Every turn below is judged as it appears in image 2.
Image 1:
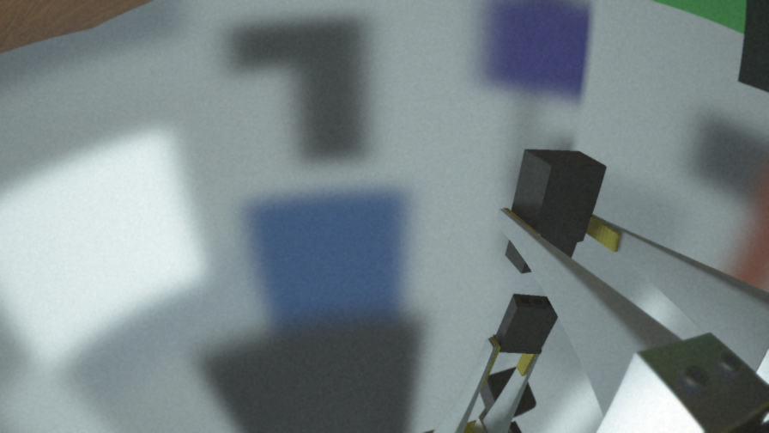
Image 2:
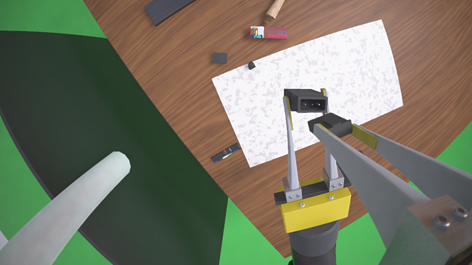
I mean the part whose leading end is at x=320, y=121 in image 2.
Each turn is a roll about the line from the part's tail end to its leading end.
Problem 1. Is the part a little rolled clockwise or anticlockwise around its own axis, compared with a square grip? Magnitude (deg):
19° anticlockwise
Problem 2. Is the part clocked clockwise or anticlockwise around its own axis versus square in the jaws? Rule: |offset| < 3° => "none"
anticlockwise
